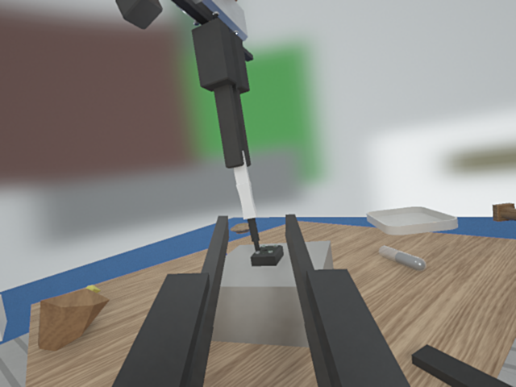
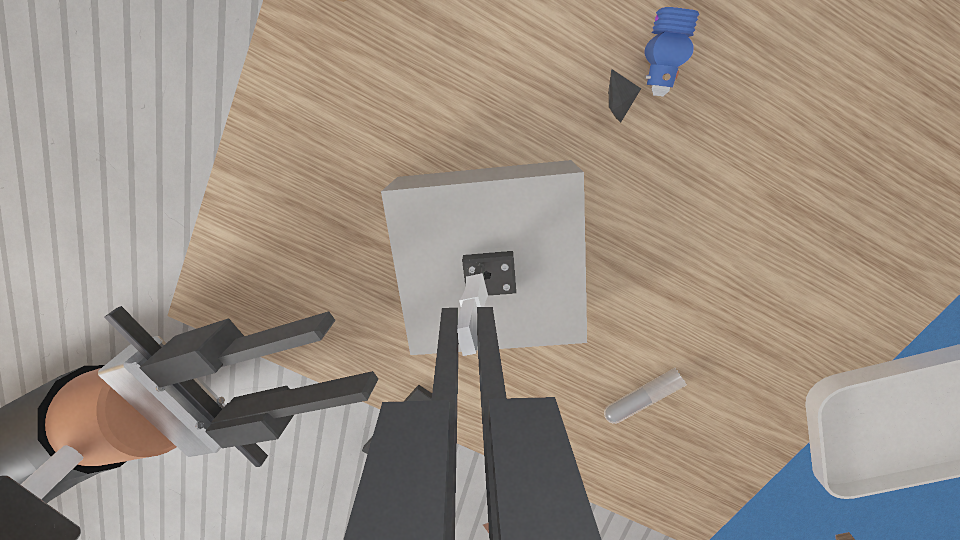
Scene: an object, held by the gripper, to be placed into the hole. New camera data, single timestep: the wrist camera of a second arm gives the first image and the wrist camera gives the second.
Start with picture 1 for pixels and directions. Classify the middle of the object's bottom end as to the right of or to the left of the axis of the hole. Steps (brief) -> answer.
Tip at (257, 250), hole at (264, 250)
Gap along the axis ≈ 0.9 mm
Pushed straight in, it lands at (258, 251)
Its miss has a component of 6.7 px left
Scale that way ≈ 1.07 px/mm
Offset = 6.7 / 1.07 = 6.3 mm
Answer: Left
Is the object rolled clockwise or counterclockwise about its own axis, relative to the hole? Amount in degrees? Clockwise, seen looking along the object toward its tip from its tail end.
Unclear from this view: somewhere between 7° clockwise and 22° counterclockwise. A closer look or another angle would help.
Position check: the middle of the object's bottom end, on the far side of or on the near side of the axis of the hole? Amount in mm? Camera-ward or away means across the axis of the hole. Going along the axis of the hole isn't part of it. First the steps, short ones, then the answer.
Picture 1: tip at (257, 250), hole at (264, 250)
Picture 2: tip at (480, 267), hole at (486, 275)
Let g be the gap along the axis, d the offset away from picture 1's camera, and s the offset to the right in picture 1
s ≈ -6.2 mm
In picture 1 it looks 0.7 mm out along the axis: 0.96 g + 0.28 d = 0.7
In picture 2 it looks -3.4 mm across the axis (right is positive): 0.88 d + 0.48 s = -3.4
Solving: g = 0.9 mm, d = -0.5 mm
Answer: Near side, 0.5 mm
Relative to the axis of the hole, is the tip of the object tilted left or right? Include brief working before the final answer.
Tip at (257, 250)
50 mm back along its center line: (246, 198)
If it were straight, that would be at (250, 197)
The difference has a component of 3.8 px left
At about 1.09 px/mm, that's 3.8 / 1.09 = 3.5 mm
Its tail end leans asin(3.5 / 50) = 4° that way, so its tip points right
Answer: Right
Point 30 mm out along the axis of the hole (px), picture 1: (260, 218)
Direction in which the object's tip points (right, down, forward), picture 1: [0.20, 0.98, 0.08]
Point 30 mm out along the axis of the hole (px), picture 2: (485, 297)
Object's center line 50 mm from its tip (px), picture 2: (474, 299)
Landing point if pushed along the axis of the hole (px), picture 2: (481, 266)
